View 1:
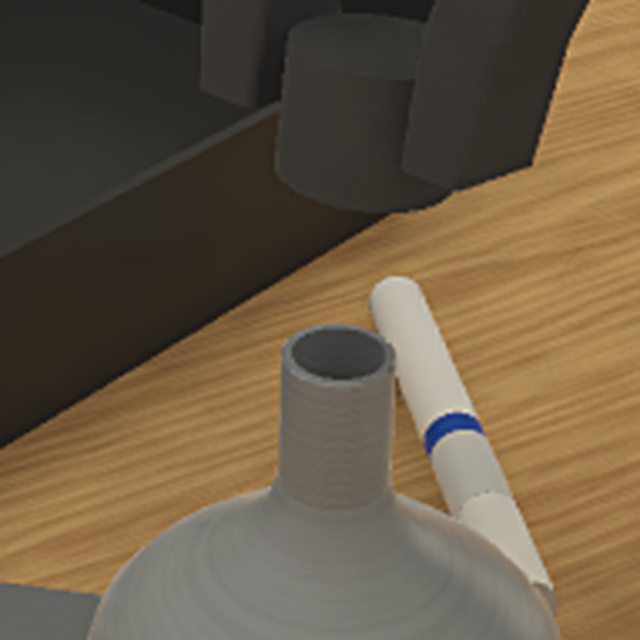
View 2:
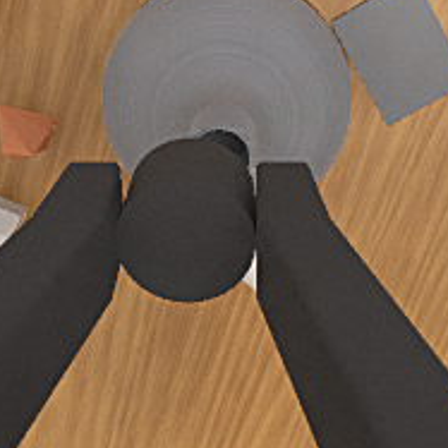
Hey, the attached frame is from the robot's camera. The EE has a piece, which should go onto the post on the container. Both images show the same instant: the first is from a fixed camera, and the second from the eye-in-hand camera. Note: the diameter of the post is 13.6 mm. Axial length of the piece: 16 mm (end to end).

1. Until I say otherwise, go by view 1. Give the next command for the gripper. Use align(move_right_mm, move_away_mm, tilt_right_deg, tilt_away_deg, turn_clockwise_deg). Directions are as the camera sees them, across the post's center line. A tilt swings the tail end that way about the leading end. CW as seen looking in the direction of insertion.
align(-2.0, 3.1, -4, -5, 0)
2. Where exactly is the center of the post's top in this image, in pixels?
[339, 353]
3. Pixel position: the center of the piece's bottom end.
[364, 176]
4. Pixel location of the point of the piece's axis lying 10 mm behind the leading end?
[374, 93]
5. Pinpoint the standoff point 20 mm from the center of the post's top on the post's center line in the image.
[345, 204]
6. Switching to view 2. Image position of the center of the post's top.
[220, 158]
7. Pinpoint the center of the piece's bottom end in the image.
[192, 195]
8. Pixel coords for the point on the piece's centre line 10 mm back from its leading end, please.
[188, 224]
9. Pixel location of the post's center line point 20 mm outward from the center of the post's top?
[215, 192]
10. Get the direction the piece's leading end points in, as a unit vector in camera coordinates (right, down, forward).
[0.00, -0.43, 0.90]
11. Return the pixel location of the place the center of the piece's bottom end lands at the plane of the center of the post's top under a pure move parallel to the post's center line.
[201, 151]
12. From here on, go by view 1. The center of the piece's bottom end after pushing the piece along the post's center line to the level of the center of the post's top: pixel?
[355, 368]
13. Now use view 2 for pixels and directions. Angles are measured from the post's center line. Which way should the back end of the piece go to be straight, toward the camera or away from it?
Toward the camera, by 6°.
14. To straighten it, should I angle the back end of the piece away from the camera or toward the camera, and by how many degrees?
Toward the camera, 6 degrees
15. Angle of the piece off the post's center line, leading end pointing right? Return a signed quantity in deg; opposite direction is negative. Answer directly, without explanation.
-1
